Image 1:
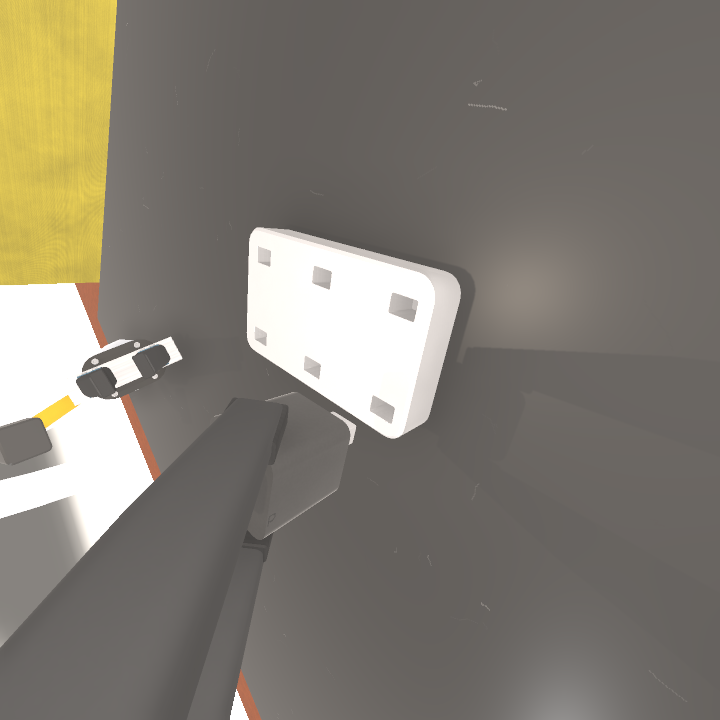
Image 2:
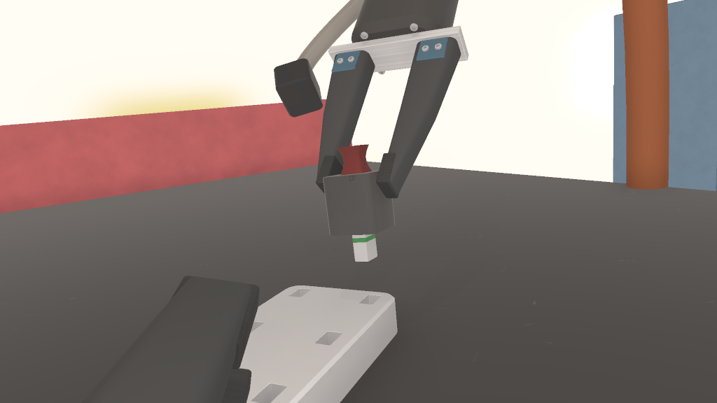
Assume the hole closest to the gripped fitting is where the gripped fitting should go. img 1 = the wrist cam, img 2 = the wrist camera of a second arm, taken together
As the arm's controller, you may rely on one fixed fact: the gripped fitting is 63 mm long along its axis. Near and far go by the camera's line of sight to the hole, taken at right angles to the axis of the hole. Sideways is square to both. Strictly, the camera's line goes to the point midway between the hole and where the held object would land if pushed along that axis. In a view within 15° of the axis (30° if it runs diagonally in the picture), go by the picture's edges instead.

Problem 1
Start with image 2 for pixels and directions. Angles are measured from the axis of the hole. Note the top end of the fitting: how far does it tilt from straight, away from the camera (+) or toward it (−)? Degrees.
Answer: 5°

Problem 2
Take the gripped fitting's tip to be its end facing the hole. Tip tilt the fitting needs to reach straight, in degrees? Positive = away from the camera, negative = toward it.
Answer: +5°

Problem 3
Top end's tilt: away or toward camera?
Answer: away
